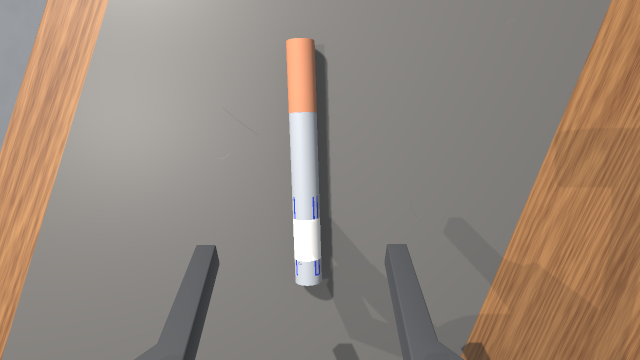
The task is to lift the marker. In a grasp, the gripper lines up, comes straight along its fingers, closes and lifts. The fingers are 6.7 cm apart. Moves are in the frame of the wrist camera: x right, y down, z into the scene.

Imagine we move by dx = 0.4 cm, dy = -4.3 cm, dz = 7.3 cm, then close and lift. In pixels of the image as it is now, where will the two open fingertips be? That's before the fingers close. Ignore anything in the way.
(256, 157) and (370, 157)

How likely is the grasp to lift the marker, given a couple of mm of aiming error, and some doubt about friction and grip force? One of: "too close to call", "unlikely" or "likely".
likely

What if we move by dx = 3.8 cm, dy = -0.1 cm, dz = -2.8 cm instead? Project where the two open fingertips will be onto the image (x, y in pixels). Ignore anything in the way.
(313, 268) and (516, 266)

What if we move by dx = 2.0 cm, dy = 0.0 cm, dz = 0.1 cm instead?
(268, 254) and (434, 253)

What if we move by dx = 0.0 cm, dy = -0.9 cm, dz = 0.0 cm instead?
(217, 232) and (385, 231)

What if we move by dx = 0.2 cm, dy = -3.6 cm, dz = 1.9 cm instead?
(232, 166) and (382, 165)
